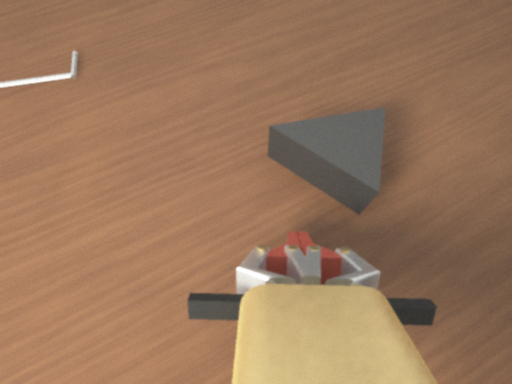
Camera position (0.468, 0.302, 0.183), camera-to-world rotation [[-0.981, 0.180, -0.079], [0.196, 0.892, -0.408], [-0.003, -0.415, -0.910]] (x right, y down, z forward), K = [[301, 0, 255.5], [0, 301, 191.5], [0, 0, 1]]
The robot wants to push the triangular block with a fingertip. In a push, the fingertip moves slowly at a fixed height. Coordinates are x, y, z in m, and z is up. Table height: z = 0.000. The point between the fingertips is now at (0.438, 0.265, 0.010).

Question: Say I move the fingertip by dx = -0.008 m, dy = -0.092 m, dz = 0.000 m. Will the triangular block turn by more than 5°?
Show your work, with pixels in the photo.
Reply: The push goes from (296, 248) to (274, 120).
In the photo, it goes mostly up.
The center of mass is at (336, 155). Projected to the push's height, it's at (333, 161).
The push's line passes left of the center of mass.
Pushing up, left of the center of mass, turns it clockwise.
Answer: Yes.

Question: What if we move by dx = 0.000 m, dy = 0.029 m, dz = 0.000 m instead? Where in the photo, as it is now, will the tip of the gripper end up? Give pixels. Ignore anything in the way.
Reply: (309, 300)
